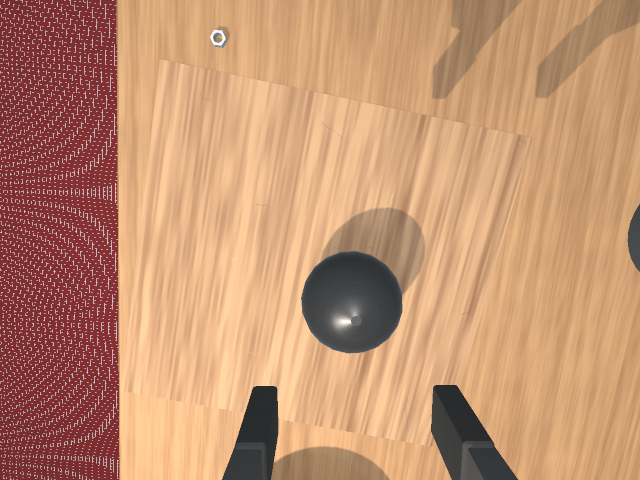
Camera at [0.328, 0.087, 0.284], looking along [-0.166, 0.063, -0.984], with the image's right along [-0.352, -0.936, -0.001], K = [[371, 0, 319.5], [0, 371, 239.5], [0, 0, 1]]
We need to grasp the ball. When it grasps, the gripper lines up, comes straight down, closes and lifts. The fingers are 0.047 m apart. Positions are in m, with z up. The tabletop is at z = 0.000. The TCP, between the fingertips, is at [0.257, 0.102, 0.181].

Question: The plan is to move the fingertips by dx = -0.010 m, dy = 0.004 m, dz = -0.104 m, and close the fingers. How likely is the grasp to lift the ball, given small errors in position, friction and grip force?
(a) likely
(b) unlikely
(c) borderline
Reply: b

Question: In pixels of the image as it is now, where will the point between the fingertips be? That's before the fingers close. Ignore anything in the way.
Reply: [338, 314]

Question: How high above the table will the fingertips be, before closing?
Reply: 0.077 m
